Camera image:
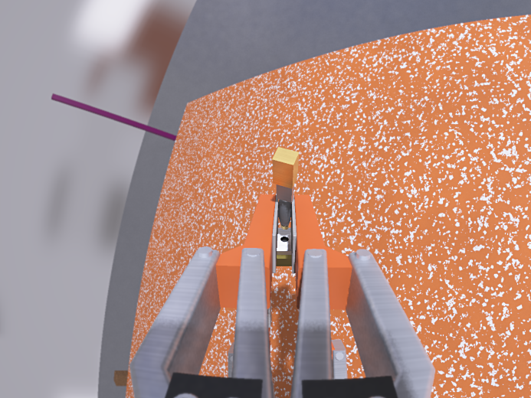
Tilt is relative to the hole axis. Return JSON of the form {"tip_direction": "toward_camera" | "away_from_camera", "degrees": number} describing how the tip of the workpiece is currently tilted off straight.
{"tip_direction": "toward_camera", "degrees": 5.6}

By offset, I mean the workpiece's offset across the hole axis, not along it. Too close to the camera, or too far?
Too far.
